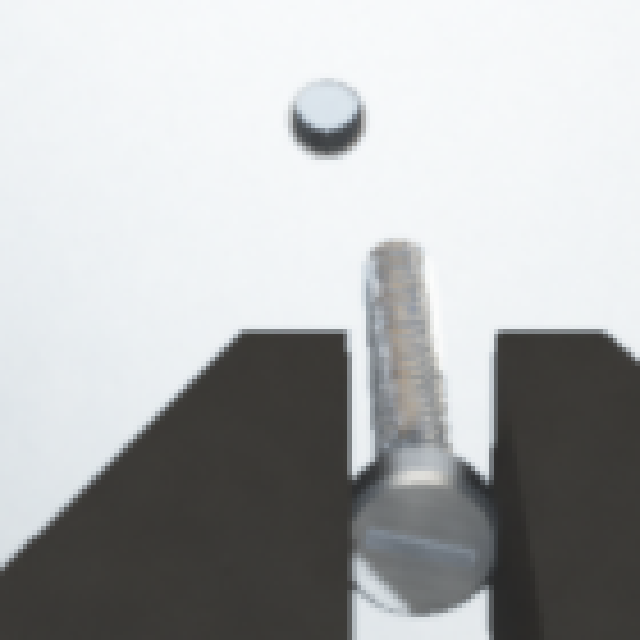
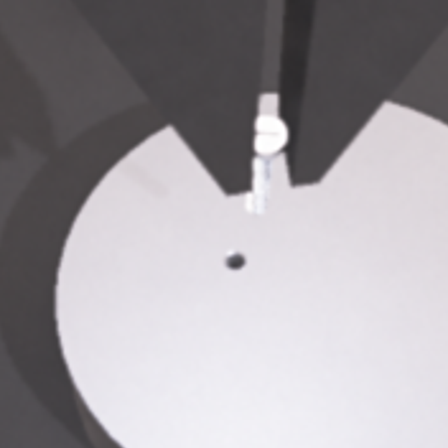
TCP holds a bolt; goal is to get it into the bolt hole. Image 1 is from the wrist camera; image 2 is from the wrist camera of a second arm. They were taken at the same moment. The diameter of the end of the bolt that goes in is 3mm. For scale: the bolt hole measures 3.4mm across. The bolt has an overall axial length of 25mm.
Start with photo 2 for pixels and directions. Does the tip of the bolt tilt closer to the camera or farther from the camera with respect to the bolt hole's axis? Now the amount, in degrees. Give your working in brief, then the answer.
If it were straight, the bolt would be seen about 37° from end-on
It's seen about 22° from end-on
Its back end leans 37 - 22 = 15° closer to the camera, so its tip points farther from the camera
Final answer: 15° farther
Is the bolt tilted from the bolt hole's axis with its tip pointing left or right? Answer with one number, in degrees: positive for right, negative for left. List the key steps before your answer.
Tip at (256, 206)
20 mm back along its center line: (263, 151)
If it were straight, that would be at (256, 119)
The difference has a component of 6.6 px right
At about 7.28 px/mm, that's 6.6 / 7.28 = 0.9 mm
Its back end leans asin(0.9 / 20) = 3° that way, so its tip points left
Final answer: -3
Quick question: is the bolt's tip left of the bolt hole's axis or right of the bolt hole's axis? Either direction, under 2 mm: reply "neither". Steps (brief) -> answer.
Tip at (256, 206), bolt hole at (235, 260)
Gap along the axis ≈ 20.5 mm
Pushed straight in, it lands at (257, 281)
Its miss has a component of 22.0 px right
Scale that way ≈ 6.07 px/mm
Offset = 22.0 / 6.07 = 3.6 mm
Final answer: right
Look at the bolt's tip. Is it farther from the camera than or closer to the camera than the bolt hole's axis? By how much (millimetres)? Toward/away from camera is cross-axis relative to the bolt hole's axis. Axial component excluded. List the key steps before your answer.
Tip at (256, 206), bolt hole at (235, 260)
Gap along the axis ≈ 20.5 mm
Pushed straight in, it lands at (257, 281)
Its miss has a component of 21.4 px closer to the camera
Scale that way ≈ 5.03 px/mm
Offset = 21.4 / 5.03 = 4.3 mm
Final answer: 4.3 mm closer
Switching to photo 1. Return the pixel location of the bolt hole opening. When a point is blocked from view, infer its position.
(326, 119)
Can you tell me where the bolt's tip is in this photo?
(397, 267)
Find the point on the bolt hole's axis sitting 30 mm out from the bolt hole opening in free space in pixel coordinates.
(326, 177)
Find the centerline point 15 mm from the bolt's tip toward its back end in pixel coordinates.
(409, 419)
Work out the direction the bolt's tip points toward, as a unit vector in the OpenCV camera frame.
[-0.01, -0.47, 0.88]
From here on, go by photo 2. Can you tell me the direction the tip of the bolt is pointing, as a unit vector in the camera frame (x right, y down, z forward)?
[-0.02, 0.28, 0.96]
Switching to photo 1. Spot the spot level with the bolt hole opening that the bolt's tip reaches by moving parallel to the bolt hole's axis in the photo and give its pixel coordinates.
(387, 215)
